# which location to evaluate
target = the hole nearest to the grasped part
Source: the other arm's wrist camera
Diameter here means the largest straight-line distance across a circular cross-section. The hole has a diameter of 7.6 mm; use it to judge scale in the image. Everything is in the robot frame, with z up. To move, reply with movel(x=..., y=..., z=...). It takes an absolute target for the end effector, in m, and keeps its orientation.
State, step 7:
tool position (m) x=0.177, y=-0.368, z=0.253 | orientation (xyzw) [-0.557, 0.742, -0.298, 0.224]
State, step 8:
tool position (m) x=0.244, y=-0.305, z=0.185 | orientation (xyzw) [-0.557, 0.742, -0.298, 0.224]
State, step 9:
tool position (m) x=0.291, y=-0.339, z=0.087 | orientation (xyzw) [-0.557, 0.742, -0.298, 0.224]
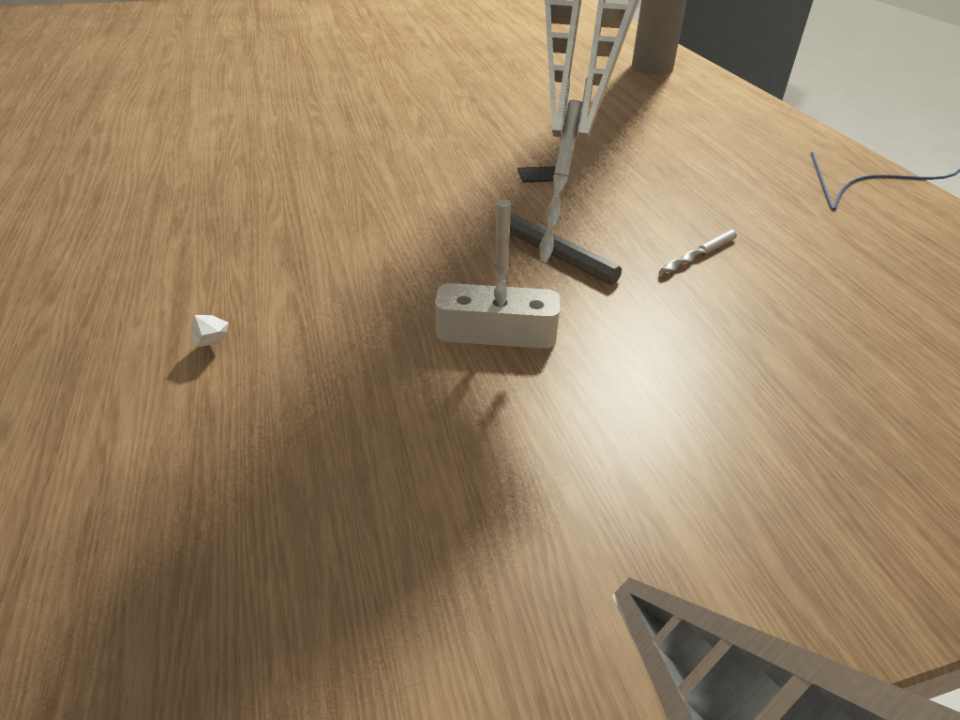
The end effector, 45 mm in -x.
movel(x=0.246, y=-0.339, z=0.087)
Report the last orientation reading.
[-0.557, 0.742, -0.298, 0.224]
